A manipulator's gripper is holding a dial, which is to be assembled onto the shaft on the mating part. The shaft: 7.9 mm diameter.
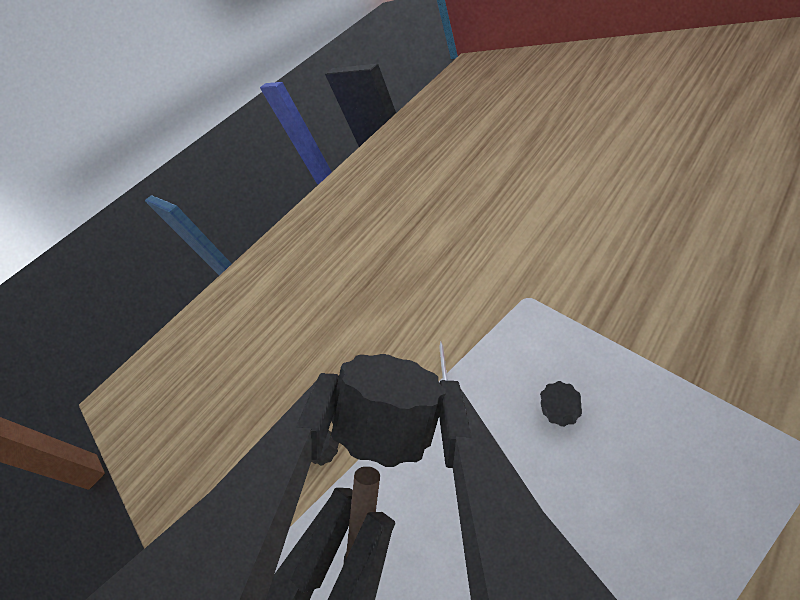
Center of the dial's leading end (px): (380, 430)
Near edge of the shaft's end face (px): (366, 484)
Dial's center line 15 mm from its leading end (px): (391, 387)
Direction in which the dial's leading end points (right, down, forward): [-0.22, 0.94, 0.26]
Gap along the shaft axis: 13 mm
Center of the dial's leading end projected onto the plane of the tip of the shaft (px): (376, 465)
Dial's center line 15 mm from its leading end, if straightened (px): (386, 386)
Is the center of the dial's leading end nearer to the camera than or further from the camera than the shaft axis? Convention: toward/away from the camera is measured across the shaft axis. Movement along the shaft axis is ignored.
Further
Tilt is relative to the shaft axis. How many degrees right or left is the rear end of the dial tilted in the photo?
5.9° right.
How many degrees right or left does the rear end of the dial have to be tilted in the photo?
5.9° left.
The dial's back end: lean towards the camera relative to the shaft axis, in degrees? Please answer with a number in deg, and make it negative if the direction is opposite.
-0.1
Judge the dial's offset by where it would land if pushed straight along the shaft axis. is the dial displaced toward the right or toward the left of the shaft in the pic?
toward the right
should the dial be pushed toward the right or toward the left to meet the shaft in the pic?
toward the left
